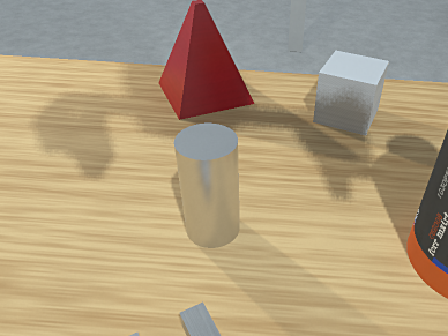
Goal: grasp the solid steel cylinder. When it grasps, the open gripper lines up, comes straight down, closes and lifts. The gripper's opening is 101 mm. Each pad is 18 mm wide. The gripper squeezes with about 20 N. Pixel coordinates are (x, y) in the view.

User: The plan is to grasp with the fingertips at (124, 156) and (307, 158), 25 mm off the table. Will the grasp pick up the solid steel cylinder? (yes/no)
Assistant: no
